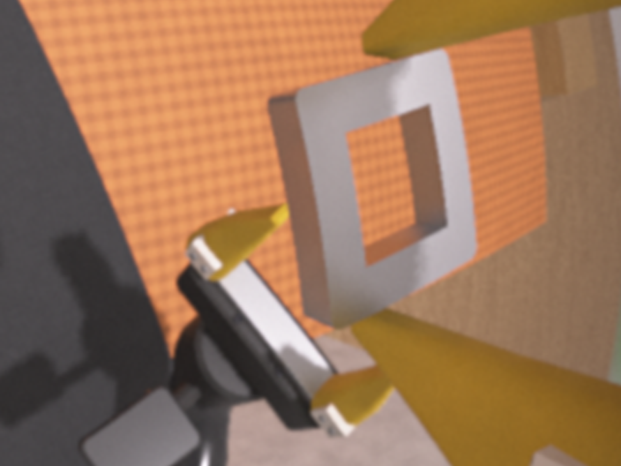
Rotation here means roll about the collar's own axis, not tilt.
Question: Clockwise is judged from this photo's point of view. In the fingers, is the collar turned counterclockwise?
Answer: yes
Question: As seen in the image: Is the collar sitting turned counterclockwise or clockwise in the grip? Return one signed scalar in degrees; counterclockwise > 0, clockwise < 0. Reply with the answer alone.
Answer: 16
